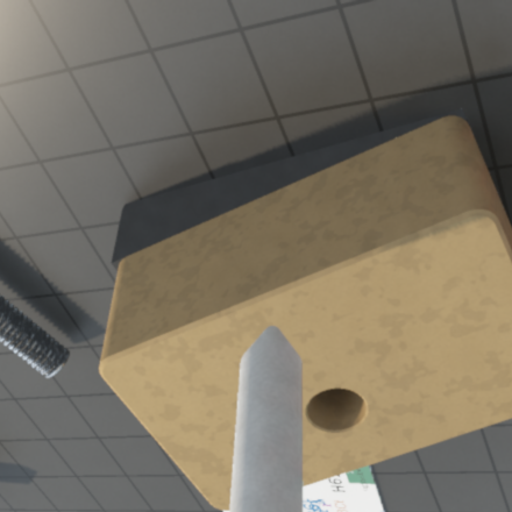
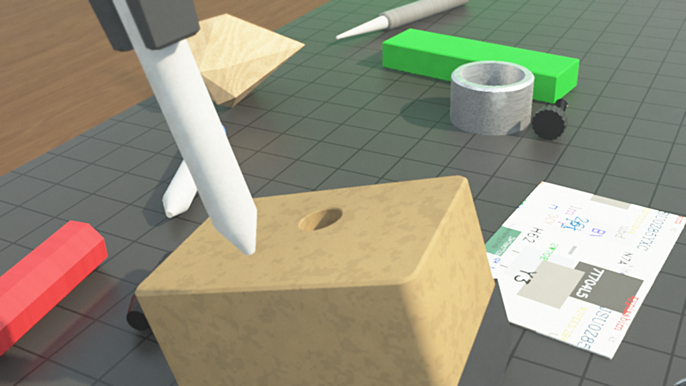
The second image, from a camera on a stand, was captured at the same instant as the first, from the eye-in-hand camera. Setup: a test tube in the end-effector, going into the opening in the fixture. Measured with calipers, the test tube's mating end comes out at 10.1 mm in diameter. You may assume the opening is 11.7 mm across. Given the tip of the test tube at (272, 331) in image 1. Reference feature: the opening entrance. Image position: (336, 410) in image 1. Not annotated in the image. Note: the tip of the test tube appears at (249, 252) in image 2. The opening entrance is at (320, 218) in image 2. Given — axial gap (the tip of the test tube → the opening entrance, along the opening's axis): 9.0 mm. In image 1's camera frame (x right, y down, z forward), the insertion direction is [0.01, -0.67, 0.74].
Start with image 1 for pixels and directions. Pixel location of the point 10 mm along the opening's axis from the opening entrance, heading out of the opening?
(339, 448)
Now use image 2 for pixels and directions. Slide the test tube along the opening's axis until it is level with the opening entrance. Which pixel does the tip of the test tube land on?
(263, 285)
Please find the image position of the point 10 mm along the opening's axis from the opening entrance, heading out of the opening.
(308, 185)
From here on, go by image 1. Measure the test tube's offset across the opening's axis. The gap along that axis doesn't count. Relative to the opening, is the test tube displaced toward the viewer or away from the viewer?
Toward the viewer
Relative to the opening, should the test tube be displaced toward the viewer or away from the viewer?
Away from the viewer
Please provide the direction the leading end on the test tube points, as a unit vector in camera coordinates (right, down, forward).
[0.03, -0.64, 0.77]
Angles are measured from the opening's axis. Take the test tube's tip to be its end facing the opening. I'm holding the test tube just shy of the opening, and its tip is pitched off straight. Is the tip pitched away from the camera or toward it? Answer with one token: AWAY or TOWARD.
AWAY
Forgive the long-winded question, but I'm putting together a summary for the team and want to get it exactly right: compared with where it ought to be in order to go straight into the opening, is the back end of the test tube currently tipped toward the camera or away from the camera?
Toward
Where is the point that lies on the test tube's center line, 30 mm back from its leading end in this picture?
(268, 458)
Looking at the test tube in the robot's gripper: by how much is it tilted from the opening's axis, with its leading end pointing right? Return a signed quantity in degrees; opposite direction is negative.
1
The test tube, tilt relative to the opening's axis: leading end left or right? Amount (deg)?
Right, 1°
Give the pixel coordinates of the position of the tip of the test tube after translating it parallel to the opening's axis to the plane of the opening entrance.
(272, 298)
